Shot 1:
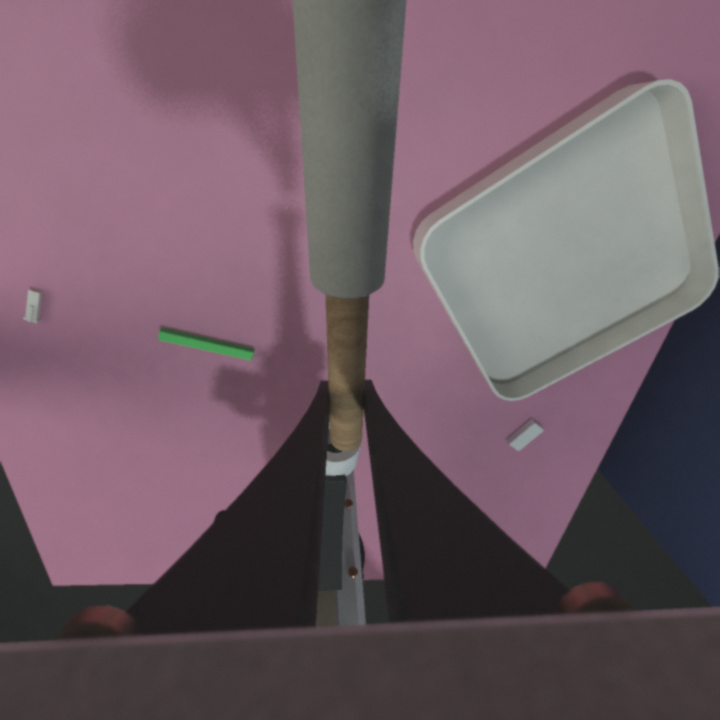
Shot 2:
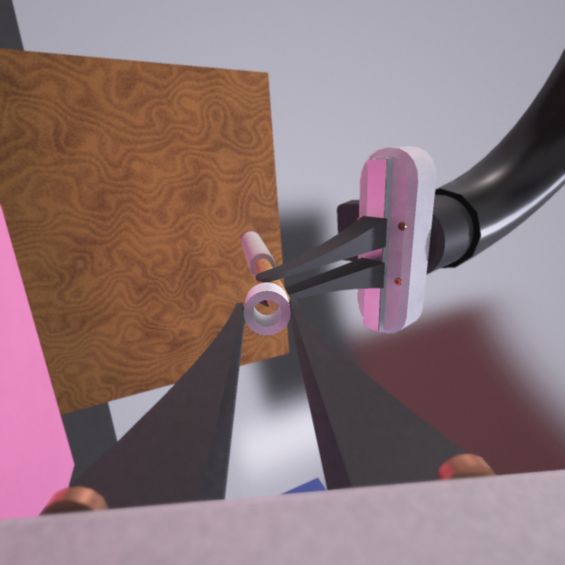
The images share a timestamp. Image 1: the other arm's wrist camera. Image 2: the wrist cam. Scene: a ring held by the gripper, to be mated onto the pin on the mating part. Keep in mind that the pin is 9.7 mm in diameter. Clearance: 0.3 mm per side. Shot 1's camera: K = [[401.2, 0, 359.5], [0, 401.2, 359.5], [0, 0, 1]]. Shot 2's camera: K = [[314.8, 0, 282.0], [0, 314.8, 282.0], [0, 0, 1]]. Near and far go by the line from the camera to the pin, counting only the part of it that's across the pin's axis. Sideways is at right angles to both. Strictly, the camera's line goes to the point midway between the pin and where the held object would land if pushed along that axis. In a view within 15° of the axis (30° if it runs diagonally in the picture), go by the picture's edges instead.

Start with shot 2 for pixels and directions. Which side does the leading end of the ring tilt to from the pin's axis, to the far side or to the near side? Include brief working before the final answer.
If it were straight, the ring would be seen about 24° from end-on
It's seen about 18° from end-on
Its rear end leans 24 - 18 = 6° to the near side, so its leading end points to the far side
=> far side
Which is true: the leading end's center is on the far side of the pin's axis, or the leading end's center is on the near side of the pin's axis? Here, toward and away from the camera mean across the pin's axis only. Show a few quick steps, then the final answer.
Shot 2: leading end at (266, 303), pin at (279, 302)
Shot 1: leading end at (335, 439), pin at (346, 441)
Let g be the gap along the axis, d the offset away from shot 2's camera, and s the offset to the right in shot 2
s ≈ -5.0 mm
In shot 2 it looks -1.8 mm out along the axis: 0.42 g + 0.91 d + 0.04 s = -1.8
In shot 1 it looks -0.9 mm out along the axis: 0.59 g + 0.2 d + 0.78 s = -0.9
Solving: g = 6.7 mm, d = -4.9 mm
=> near side
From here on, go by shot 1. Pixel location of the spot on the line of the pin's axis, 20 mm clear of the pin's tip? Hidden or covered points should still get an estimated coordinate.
(345, 477)
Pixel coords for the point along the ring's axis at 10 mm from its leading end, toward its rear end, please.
(333, 453)
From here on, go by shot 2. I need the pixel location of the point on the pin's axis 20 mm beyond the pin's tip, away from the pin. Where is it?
(288, 322)
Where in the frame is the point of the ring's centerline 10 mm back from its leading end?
(267, 311)
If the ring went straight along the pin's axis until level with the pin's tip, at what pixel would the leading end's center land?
(264, 296)
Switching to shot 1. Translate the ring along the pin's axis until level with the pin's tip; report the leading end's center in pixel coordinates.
(335, 426)
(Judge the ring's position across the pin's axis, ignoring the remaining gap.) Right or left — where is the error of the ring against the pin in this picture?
Left
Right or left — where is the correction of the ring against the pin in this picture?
Right
